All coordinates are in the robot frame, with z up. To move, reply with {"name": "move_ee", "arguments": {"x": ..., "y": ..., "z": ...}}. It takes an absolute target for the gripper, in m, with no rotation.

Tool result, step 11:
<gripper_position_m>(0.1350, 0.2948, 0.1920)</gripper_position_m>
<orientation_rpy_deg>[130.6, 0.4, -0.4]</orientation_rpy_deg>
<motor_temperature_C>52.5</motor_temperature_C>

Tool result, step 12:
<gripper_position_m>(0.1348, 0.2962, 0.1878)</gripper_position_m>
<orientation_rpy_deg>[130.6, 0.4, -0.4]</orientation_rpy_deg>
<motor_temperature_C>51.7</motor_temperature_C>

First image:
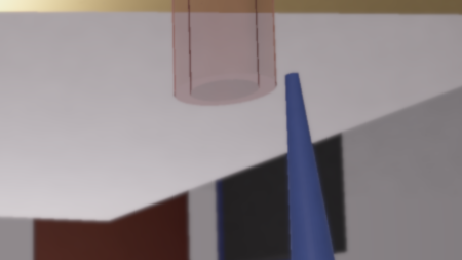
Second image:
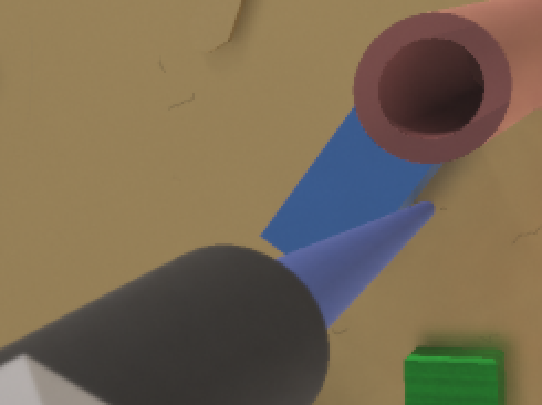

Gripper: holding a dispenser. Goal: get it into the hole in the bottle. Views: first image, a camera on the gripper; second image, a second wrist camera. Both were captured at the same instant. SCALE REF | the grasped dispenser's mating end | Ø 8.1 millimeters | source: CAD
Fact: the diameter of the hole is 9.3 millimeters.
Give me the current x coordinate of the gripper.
0.1348
